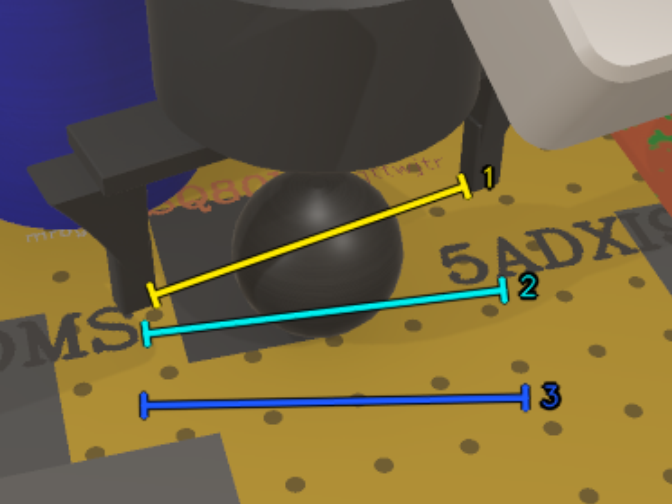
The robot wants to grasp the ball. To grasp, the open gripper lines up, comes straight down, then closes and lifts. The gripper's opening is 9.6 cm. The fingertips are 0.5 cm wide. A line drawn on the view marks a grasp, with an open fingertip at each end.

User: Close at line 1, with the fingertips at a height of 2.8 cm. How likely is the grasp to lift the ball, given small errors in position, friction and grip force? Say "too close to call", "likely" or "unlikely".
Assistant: likely
